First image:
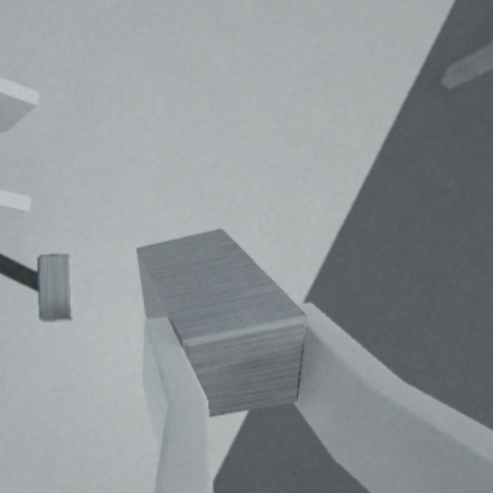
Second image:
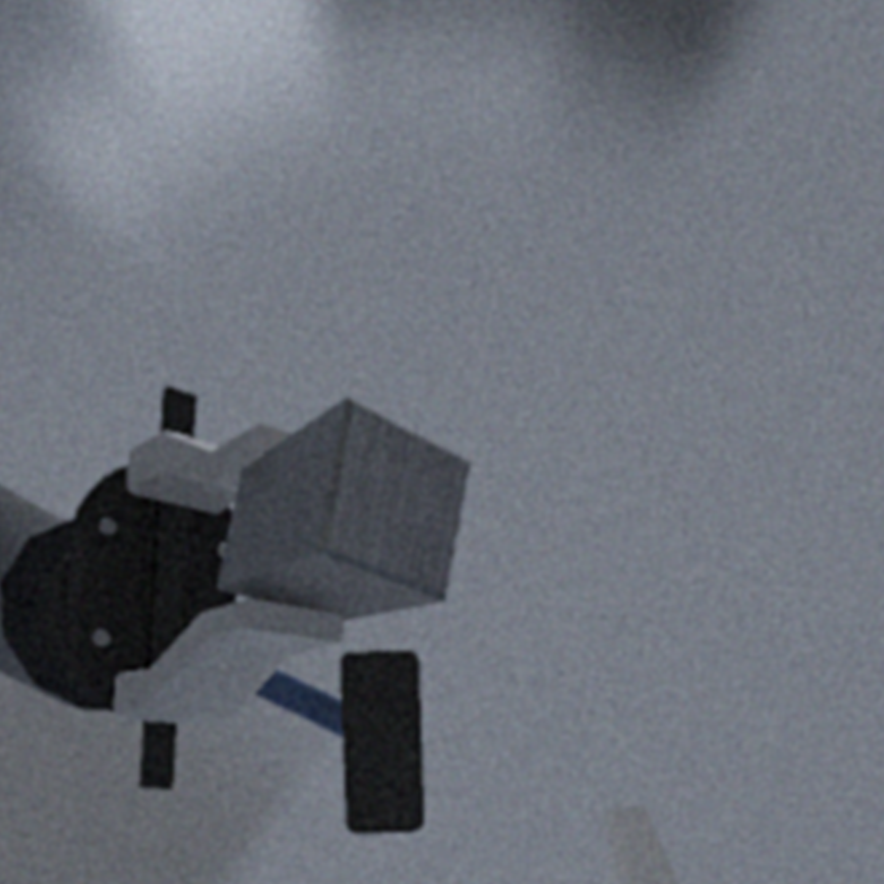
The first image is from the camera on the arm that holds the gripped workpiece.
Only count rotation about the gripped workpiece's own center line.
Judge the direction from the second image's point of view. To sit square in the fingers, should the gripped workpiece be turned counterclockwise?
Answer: yes
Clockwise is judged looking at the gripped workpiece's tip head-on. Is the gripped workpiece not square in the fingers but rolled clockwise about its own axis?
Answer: yes
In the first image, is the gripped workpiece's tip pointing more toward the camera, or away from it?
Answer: away
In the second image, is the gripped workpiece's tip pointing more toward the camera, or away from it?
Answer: toward
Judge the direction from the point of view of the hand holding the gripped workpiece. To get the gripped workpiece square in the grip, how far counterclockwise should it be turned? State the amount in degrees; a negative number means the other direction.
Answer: -7.9
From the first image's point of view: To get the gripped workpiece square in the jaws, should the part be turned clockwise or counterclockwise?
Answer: clockwise
